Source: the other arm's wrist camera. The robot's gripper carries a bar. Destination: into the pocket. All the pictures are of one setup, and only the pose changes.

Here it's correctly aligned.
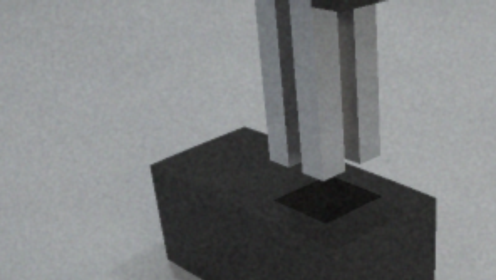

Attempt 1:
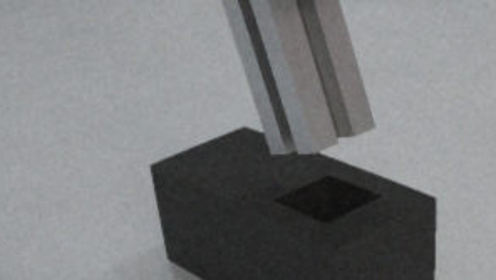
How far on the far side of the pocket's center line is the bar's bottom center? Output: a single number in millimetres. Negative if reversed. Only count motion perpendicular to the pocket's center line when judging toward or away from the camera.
3.3
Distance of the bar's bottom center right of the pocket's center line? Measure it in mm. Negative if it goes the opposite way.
-0.3
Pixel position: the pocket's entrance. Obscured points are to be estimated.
[327, 198]
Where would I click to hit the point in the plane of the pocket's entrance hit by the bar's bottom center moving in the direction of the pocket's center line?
[326, 192]
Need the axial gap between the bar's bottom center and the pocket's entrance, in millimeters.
15.1

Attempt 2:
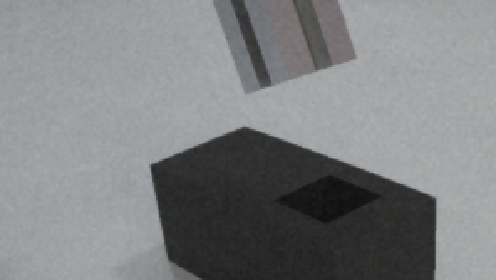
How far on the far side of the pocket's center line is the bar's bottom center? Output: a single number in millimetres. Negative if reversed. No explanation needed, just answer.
-4.8
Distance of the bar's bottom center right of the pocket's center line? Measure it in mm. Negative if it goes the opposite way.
-4.7
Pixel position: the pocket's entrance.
[327, 198]
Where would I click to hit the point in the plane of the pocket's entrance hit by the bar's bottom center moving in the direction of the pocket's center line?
[310, 207]
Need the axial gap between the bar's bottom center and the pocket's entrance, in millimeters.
35.8

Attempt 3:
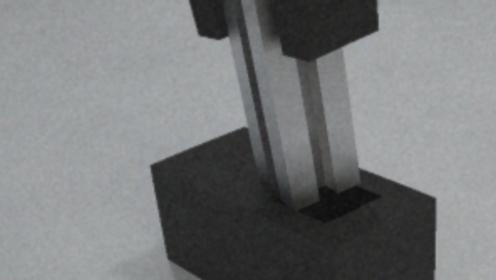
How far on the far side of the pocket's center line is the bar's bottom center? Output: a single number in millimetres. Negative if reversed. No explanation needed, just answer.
5.0
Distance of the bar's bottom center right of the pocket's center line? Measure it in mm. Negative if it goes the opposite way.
-4.5
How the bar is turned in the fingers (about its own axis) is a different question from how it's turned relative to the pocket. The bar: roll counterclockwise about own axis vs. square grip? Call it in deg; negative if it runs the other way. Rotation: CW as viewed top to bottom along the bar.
-13
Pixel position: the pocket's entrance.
[327, 198]
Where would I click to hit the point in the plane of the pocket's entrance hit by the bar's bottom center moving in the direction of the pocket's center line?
[310, 190]
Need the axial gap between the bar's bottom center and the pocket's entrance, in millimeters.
2.5

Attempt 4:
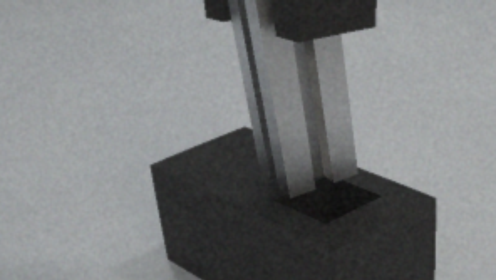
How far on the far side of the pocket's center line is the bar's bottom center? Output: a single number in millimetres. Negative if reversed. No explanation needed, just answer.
8.8
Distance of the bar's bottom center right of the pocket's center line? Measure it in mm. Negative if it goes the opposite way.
-4.7
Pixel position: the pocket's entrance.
[327, 198]
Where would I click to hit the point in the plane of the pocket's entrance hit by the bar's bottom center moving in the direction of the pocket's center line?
[309, 184]
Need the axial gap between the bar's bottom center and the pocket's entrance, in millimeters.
4.0

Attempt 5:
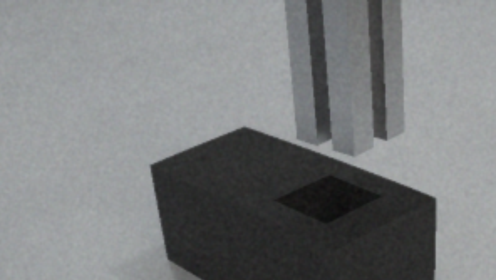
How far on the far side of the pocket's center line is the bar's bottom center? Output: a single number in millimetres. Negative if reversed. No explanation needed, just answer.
7.2
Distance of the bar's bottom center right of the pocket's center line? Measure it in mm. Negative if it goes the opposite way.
7.0
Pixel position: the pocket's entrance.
[327, 198]
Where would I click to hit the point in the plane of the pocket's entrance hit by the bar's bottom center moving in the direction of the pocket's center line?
[353, 184]
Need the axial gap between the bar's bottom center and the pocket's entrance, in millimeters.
14.6

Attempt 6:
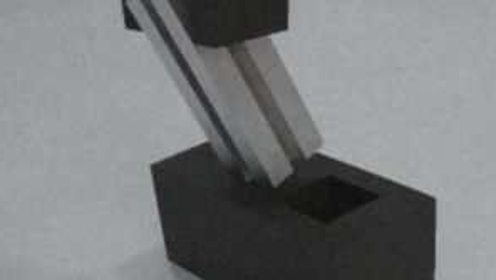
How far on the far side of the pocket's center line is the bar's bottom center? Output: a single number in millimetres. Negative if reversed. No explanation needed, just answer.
14.9
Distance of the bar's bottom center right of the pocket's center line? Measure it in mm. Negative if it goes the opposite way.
-12.6
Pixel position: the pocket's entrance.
[327, 198]
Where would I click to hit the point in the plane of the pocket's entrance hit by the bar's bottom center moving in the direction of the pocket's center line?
[279, 178]
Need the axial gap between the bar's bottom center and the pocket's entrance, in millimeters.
5.1
